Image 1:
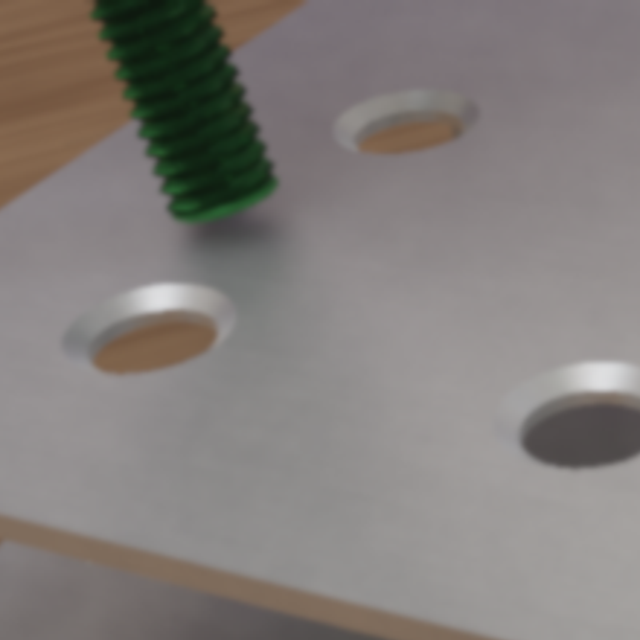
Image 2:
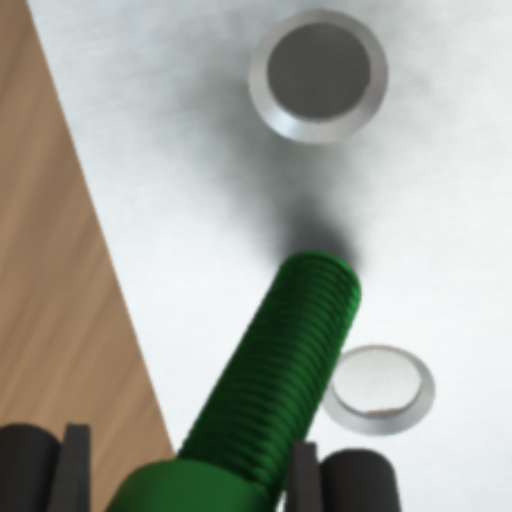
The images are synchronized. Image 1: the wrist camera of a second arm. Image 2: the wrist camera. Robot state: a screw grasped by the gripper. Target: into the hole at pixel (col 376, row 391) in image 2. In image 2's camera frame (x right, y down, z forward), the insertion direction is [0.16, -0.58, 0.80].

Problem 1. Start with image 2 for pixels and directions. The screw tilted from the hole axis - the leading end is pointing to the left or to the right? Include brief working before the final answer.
Leading end at [319, 288]
30 mm back along its center line: [252, 426]
If it were straight, that would be at [309, 434]
The difference has a component of 57.0 px to the left
At about 9.19 px/mm, that's 57.0 / 9.19 = 6.2 mm
Its back end leans asin(6.2 / 30) = 12° that way, so its leading end points to the right
=> right
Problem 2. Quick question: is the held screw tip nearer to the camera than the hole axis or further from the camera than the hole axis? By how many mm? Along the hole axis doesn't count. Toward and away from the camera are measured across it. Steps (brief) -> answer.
Image 2: leading end at [319, 288], hole at [376, 391]
Image 1: leading end at [226, 201], hole at [149, 328]
Let g be the gap along the axis, d the offset away from image 2's camera, and s the offset to the right in image 2
s ≈ -8.0 mm
In image 2 it looks -13.6 mm out along the axis: 0.61 g + 0.8 d + 0.03 s = -13.6
In image 1 it looks 10.4 mm out along the axis: 0.89 g - 0.26 d - 0.38 s = 10.4
Solving: g = 2.8 mm, d = -18.8 mm
=> 18.8 mm nearer
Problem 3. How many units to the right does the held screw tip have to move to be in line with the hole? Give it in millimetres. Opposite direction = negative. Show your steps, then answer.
Leading end at [319, 288], hole at [376, 391]
Gap along the axis ≈ 2.7 mm
Pushed straight in, it lands at [319, 277]
Its miss has a component of 59.0 px to the left
Scale that way ≈ 7.37 px/mm
Offset = 59.0 / 7.37 = 8.0 mm
=> 8.0
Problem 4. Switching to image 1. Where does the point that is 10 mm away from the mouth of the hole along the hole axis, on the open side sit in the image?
[120, 231]
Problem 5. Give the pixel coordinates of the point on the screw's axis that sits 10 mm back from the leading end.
[189, 104]
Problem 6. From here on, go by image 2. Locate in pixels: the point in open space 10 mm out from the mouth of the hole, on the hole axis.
[377, 437]
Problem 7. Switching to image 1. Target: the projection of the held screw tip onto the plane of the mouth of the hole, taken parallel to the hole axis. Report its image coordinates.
[232, 225]
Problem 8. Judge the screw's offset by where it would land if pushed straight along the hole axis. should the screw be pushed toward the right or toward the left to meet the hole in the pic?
toward the left
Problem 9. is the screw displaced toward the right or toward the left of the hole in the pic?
toward the right
